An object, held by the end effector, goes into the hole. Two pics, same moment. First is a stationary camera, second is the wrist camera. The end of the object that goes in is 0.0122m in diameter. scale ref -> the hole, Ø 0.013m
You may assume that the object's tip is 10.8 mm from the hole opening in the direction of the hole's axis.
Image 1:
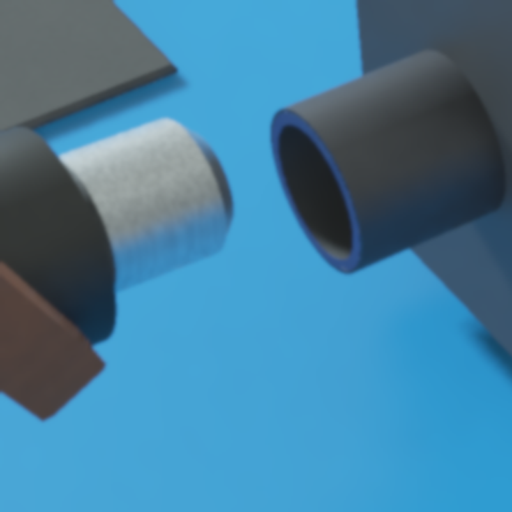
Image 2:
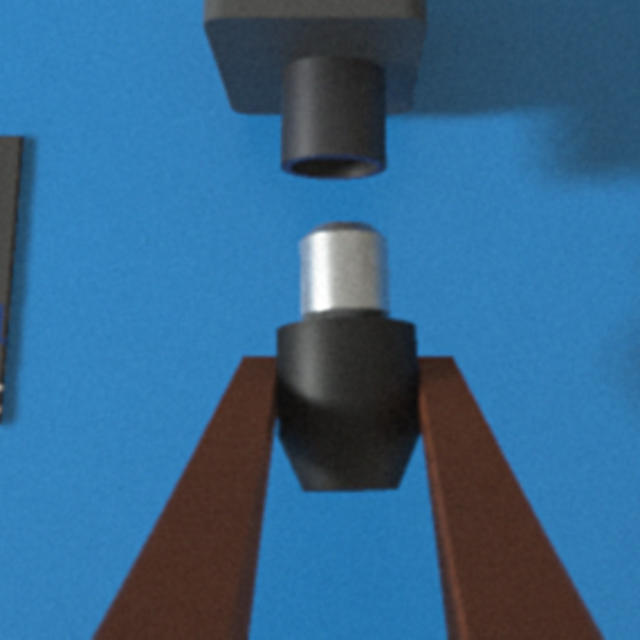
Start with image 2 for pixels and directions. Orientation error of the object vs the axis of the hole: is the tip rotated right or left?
Left
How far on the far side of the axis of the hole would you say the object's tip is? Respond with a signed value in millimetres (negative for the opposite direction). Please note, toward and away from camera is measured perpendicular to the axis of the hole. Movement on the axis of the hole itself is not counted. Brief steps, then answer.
Image 2: tip at [343, 229], hole at [333, 167]
Image 1: tip at [207, 180], hole at [315, 192]
Let g be the gap along the axis, d the offset away from image 2's camera, and s the offset to the right in image 2
s ≈ 1.5 mm
In image 2 it looks 8.6 mm out along the axis: 0.97 g + 0.24 d = 8.6
In image 1 it looks -4.5 mm across the axis (down is positive): 0.72 d + 0.7 s = -4.5
Solving: g = 10.8 mm, d = -7.7 mm
Answer: -7.7
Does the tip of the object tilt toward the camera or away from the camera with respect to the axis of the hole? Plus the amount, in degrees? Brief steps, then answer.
If it were straight, the object would be seen about 79° from end-on
It's seen about 75° from end-on
Its rear end leans 79 - 75 = 4° toward the camera, so its tip points away from the camera
Answer: Away, 4 degrees
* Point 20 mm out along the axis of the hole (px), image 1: [113, 277]
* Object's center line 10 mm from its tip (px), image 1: [102, 219]
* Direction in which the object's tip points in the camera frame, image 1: [0.77, -0.38, 0.52]
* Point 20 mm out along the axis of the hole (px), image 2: [333, 302]
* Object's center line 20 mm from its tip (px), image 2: [347, 374]
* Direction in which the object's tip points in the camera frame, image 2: [-0.03, -0.93, 0.36]
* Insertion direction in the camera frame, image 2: [0.00, -0.95, 0.30]
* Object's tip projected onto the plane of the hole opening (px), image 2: [343, 154]
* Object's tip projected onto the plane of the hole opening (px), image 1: [317, 135]
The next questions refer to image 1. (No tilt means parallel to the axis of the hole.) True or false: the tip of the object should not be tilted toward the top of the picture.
False
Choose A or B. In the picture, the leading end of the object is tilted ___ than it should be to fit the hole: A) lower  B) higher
A
